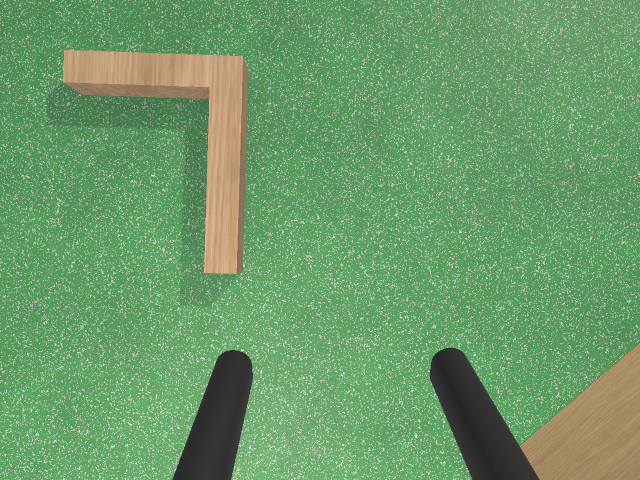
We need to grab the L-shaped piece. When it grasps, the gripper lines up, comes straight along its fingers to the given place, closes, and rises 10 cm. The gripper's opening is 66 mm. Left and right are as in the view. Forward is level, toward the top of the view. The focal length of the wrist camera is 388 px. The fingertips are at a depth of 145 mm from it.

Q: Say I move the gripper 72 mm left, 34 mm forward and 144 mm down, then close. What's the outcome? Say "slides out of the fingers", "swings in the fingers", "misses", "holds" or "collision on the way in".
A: holds

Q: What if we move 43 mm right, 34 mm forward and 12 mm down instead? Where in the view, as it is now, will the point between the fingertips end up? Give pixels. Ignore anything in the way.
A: (444, 273)

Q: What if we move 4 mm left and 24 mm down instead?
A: (328, 350)

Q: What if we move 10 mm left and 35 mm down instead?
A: (315, 344)

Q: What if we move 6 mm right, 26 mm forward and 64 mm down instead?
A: (344, 281)

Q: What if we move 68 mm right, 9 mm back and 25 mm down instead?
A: (493, 369)

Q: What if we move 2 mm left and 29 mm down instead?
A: (331, 347)

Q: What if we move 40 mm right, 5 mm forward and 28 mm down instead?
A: (426, 335)

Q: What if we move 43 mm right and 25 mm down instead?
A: (435, 349)
